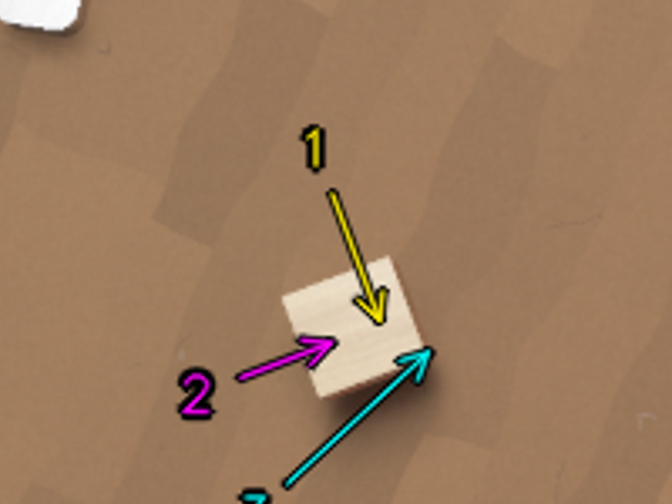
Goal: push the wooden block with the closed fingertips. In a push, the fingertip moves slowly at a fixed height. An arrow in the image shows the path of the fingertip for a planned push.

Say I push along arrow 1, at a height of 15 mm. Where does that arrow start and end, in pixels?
From (332, 193) to (379, 320)

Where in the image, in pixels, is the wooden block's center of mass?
(360, 329)

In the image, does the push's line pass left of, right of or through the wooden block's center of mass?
Right of it

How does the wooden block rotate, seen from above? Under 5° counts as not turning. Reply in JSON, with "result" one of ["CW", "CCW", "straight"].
{"result": "CW"}
